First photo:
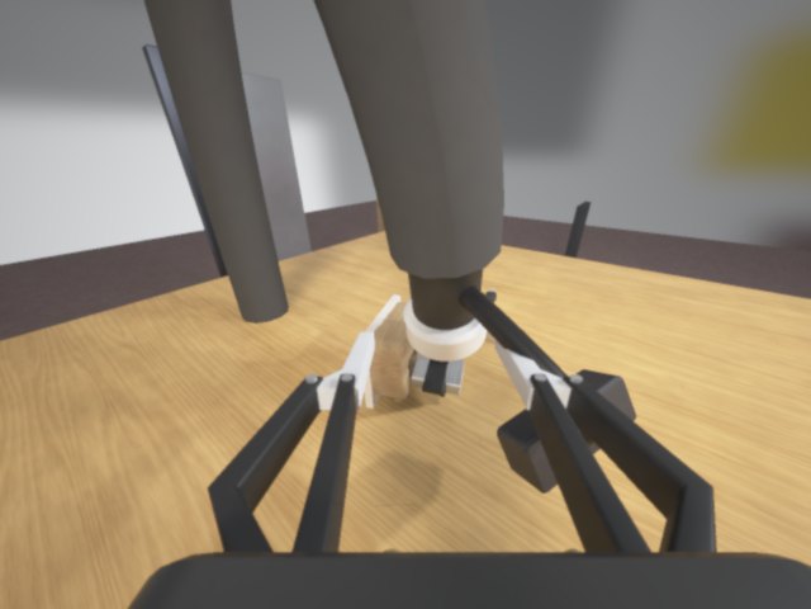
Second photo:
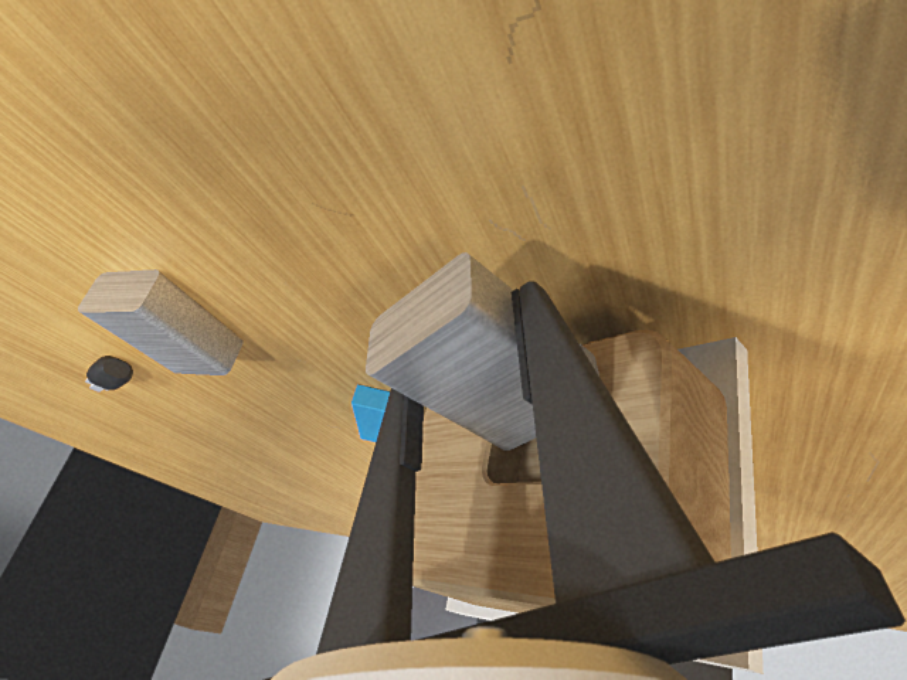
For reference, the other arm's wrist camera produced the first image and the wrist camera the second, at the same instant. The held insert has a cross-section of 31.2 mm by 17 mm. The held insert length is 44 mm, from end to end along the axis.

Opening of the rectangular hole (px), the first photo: (413, 359)
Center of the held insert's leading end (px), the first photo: (416, 369)
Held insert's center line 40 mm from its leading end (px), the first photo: (457, 376)
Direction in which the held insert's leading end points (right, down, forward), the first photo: [-0.96, -0.12, 0.24]
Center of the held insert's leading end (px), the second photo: (545, 401)
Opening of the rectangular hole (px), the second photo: (538, 440)
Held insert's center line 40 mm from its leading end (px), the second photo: (429, 324)
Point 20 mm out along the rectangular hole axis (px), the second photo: (485, 408)
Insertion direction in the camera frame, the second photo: [0.71, 0.47, 0.53]
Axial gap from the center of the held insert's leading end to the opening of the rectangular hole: 4 mm
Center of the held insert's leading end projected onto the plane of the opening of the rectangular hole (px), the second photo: (554, 407)
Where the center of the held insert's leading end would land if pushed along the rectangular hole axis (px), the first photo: (412, 368)
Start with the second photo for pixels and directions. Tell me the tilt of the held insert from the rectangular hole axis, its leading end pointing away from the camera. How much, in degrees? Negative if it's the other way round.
0
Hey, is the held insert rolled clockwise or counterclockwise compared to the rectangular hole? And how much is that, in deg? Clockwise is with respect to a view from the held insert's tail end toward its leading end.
Counterclockwise, 18 degrees
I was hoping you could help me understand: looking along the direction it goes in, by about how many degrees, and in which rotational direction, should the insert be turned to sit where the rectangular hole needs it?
18° clockwise
